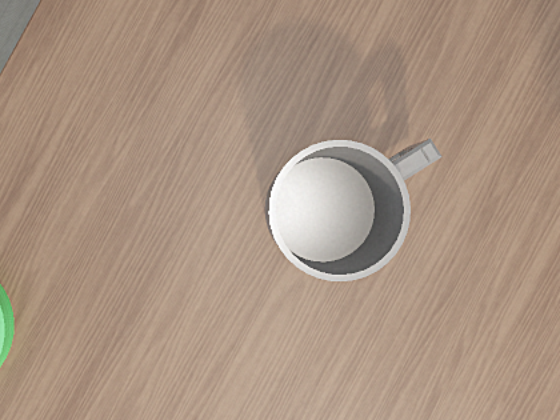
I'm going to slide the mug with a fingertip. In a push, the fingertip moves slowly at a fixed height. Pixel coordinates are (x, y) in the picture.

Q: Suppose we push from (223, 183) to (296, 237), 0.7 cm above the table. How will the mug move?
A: It slides, and turns counterclockwise by about 25° (seen from above).
